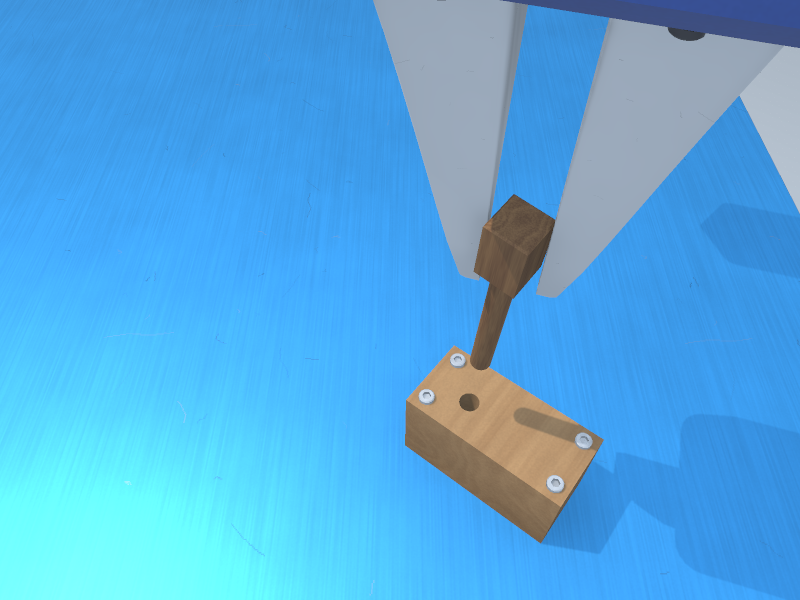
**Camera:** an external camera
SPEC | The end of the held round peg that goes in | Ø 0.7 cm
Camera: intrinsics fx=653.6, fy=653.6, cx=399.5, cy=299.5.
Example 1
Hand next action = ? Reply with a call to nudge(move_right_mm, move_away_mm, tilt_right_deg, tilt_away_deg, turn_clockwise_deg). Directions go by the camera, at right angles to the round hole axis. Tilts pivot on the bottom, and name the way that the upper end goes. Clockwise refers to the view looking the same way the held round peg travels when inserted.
nudge(-1.1, 3.0, -2, 9, 0)
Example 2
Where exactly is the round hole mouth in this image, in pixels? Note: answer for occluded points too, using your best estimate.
[469, 402]
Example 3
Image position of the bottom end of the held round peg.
[480, 361]
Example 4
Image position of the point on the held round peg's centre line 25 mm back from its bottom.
[490, 327]
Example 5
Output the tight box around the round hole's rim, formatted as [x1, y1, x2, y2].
[459, 393, 479, 411]
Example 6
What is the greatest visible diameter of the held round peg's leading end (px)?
16
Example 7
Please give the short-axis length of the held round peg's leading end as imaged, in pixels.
14
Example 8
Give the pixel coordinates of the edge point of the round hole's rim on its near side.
[467, 411]
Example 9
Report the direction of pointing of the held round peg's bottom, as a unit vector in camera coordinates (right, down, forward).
[-0.01, 0.48, 0.88]
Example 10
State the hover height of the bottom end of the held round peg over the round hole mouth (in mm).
33.2
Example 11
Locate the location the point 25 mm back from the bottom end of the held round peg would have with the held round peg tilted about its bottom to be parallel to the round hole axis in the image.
[488, 316]
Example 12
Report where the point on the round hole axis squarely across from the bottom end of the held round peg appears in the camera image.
[478, 353]
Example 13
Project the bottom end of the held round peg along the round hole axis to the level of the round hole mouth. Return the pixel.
[471, 409]
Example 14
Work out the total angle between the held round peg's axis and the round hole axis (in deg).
9
